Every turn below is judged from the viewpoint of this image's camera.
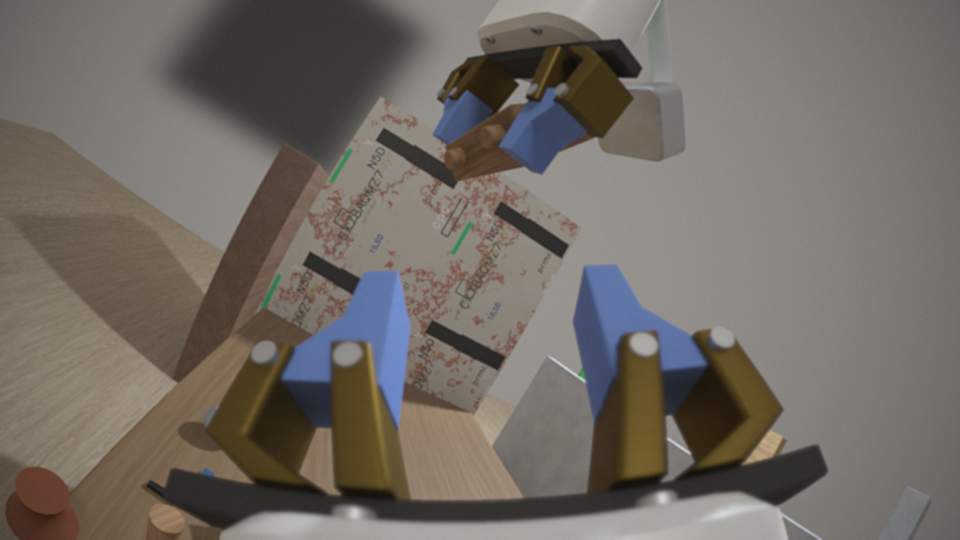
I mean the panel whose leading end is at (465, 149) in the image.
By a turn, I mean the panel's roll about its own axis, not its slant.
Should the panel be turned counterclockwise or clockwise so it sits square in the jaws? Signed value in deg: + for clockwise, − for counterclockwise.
23

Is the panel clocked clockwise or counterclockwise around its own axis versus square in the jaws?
counterclockwise
